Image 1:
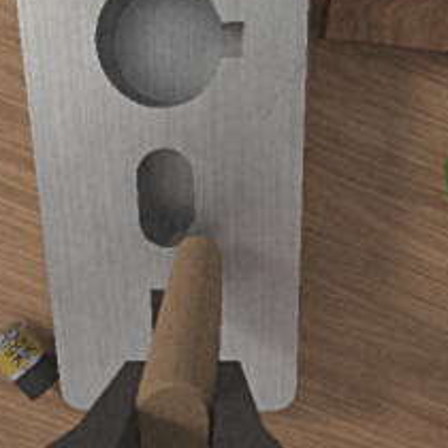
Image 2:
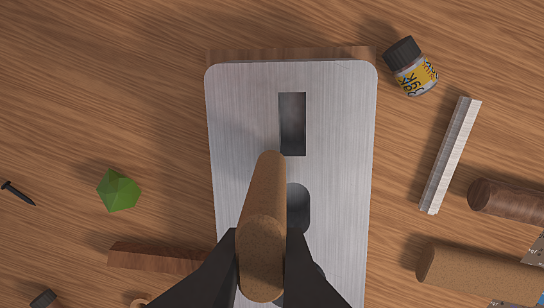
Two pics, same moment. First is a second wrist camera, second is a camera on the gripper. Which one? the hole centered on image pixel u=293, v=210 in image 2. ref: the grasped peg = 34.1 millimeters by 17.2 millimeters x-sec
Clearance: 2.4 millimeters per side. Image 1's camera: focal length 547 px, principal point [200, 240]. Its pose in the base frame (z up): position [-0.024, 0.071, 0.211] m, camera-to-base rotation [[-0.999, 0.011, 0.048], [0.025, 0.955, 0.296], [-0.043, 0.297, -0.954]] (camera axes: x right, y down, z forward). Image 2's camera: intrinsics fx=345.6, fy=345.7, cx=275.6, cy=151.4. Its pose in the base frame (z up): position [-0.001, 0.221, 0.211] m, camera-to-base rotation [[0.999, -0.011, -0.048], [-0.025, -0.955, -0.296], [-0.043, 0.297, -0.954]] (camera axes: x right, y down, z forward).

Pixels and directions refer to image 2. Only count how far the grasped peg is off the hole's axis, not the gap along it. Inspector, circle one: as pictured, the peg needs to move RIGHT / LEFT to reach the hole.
Right

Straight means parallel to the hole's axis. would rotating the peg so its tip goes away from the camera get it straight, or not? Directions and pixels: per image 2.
no

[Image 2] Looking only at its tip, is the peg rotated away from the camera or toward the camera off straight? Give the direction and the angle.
Away from the camera, 3°

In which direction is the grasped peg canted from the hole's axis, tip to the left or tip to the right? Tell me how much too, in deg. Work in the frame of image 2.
1° left

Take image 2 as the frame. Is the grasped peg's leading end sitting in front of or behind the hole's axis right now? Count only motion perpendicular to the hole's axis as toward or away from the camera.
in front

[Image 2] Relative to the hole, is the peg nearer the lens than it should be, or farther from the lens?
Nearer
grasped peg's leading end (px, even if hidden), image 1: [199, 276]
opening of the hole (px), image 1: [166, 199]
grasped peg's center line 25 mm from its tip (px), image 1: [194, 307]
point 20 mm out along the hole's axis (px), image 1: [160, 212]
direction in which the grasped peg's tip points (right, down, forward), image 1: [0.06, -0.35, 0.94]
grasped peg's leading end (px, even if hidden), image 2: [271, 177]
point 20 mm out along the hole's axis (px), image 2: [293, 225]
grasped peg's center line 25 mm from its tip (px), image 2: [269, 191]
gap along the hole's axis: 11 mm
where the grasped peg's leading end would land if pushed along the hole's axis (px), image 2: [272, 170]
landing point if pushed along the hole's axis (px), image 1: [200, 266]

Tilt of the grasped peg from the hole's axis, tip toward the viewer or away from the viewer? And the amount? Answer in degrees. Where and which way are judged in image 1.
3° toward

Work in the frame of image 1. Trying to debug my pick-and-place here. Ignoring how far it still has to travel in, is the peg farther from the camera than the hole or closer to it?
Farther

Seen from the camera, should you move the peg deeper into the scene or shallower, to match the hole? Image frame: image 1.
Shallower

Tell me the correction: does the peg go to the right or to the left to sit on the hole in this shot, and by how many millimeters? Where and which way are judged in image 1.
To the left, 19 millimeters
